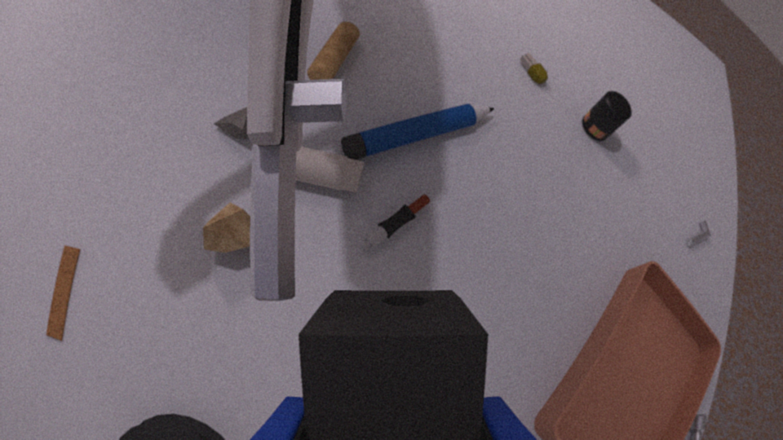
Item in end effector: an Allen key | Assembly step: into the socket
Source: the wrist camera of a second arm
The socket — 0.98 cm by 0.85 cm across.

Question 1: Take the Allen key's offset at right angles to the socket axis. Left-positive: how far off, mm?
25.8 mm
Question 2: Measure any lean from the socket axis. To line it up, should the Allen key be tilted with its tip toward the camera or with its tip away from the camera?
Tilt it 4° with its tip away from the camera.
